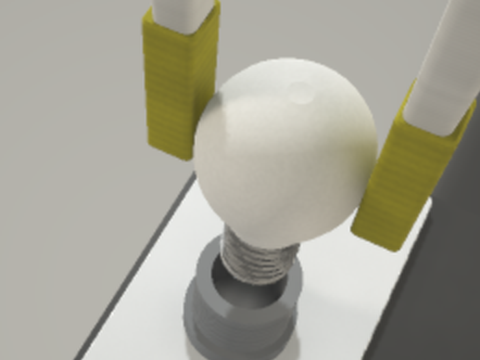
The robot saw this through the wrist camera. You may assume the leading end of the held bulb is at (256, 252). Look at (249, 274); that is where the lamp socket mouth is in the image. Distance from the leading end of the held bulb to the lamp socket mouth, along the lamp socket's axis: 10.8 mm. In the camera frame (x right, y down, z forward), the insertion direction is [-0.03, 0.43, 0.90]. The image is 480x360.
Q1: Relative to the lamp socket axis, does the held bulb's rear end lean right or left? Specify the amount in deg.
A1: 0°

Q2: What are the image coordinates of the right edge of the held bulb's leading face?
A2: (290, 261)

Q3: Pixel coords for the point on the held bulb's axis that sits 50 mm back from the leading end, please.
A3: (297, 103)

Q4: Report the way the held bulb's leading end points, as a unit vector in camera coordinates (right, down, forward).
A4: [-0.03, 0.43, 0.90]

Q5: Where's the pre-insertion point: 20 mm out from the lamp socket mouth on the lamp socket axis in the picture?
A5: (261, 231)

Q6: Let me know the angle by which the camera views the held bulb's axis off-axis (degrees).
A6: 30°

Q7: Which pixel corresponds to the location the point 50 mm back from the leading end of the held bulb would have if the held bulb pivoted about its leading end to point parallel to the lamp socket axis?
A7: (297, 103)

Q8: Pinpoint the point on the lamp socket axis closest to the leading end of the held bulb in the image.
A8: (255, 252)
